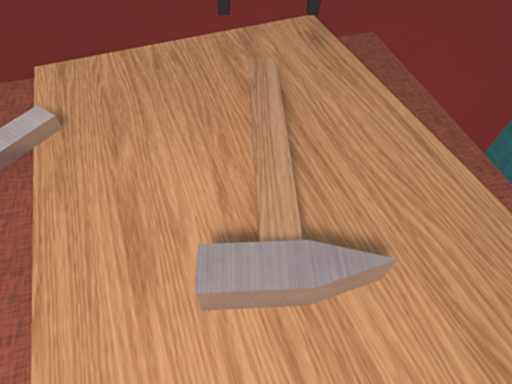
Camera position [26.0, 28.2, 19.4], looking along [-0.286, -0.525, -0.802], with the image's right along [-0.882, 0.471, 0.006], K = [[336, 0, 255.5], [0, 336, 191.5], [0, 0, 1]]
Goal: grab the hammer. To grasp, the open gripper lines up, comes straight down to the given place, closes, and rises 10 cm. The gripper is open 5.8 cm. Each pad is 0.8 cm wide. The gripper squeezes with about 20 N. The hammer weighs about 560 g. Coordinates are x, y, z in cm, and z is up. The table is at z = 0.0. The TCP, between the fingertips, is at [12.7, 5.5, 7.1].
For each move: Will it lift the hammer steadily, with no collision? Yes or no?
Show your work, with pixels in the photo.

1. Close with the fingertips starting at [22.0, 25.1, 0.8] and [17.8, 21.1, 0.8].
Open fingertips: [293, 334] and [315, 241]
Their height above the table: 0.8 cm
Way in: clear.
The fingers overlap it by 2.0 cm from their tips.
Width at the pads: 2.8 cm
Once gripped, the pads press on it about 10° from head-on.
Weight: about 560 g
Center of mass: [275, 256], 2.1 cm horizontally from the middle of where it's gripped
The pads can hold that.
Answer: Yes
